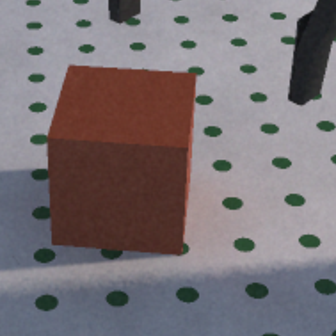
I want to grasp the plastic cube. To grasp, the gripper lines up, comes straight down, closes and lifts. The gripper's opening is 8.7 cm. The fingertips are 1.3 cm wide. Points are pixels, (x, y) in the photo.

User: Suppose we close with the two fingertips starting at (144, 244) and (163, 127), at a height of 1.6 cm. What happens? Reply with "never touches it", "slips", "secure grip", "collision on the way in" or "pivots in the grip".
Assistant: secure grip
